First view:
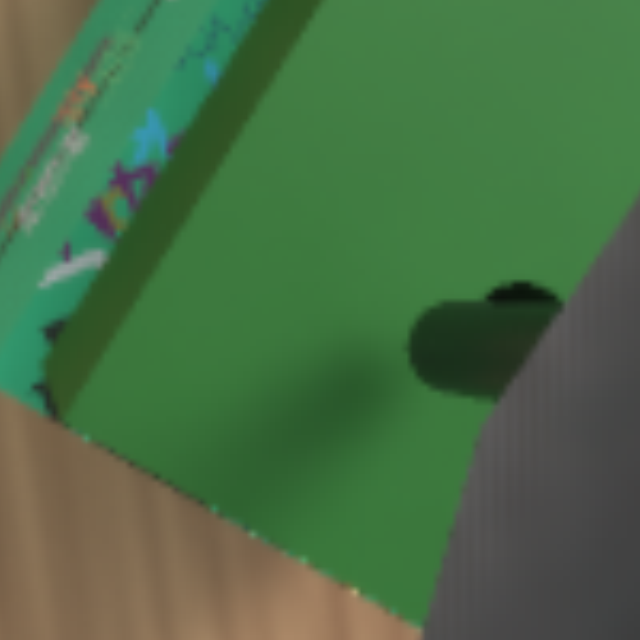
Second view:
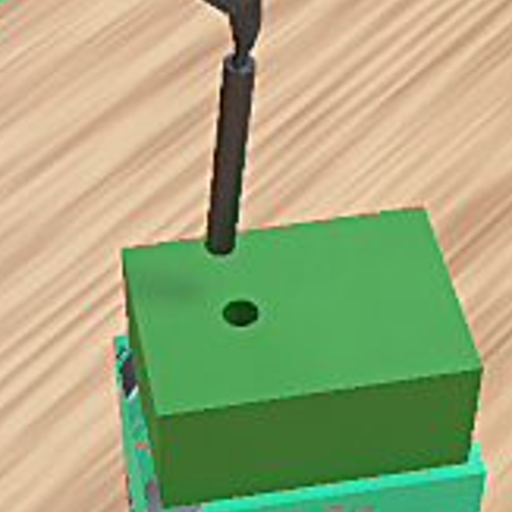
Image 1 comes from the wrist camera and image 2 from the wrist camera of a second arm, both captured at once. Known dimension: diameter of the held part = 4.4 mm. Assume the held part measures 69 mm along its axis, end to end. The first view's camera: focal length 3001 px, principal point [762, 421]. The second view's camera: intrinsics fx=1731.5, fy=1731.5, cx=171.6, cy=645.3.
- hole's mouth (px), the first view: [520, 336]
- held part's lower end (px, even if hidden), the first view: [451, 347]
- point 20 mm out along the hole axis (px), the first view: [612, 392]
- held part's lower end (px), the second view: [219, 248]
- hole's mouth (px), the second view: [240, 313]
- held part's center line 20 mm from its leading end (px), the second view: [232, 131]
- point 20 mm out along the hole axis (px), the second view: [240, 206]
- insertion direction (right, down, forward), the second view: [0.04, 0.57, 0.82]
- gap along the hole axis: 8.7 mm
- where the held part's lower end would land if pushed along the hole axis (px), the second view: [220, 292]
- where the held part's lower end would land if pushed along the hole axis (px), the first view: [419, 325]
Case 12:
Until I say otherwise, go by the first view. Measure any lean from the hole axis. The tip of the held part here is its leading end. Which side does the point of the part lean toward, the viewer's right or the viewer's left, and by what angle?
The viewer's left, 2°
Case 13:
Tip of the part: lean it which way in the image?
Right
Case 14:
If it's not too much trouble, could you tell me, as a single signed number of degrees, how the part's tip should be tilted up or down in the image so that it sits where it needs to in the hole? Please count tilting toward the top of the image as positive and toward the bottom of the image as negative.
+6°
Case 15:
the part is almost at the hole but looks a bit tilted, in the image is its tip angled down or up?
its tip is angled down.
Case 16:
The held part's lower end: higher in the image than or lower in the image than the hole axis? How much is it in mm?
higher, 0.7 mm
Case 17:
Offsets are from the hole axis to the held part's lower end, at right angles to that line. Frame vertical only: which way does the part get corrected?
Toward the bottom
